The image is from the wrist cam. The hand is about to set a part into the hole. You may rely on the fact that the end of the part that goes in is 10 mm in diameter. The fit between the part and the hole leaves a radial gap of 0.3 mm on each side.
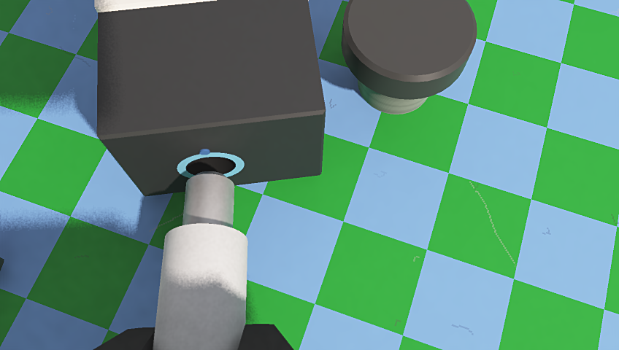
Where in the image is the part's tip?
(210, 179)

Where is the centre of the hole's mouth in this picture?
(211, 166)

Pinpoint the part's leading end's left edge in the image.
(194, 179)

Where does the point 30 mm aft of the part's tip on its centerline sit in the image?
(201, 321)

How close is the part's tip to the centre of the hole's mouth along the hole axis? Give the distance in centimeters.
0.3 cm

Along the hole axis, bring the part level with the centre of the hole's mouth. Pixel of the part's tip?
(209, 167)

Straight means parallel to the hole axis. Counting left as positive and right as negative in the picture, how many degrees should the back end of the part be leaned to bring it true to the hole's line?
-7°

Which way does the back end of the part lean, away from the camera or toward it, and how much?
Toward the camera, 7 degrees.
